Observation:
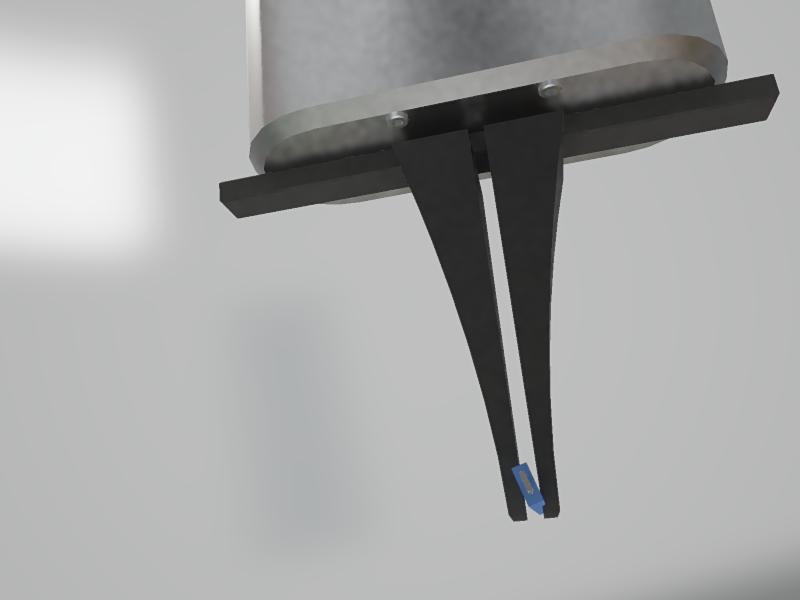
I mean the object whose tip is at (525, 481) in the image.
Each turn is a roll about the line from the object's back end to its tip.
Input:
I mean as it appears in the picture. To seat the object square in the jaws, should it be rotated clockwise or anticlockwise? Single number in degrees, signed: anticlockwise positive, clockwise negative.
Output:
-17
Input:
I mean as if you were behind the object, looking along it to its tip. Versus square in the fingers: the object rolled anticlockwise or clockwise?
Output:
Clockwise
